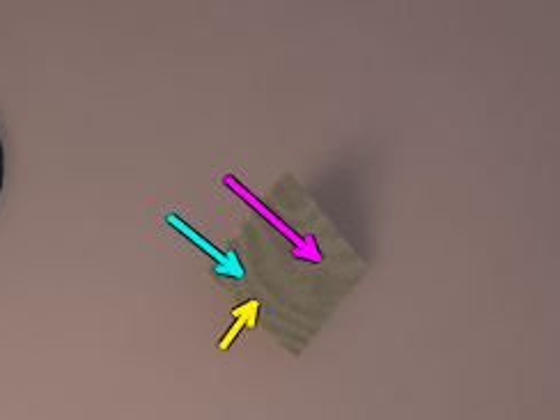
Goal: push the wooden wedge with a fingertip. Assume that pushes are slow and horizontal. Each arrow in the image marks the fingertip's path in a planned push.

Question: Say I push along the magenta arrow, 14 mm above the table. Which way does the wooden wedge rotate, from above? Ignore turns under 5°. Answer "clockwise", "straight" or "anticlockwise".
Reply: clockwise
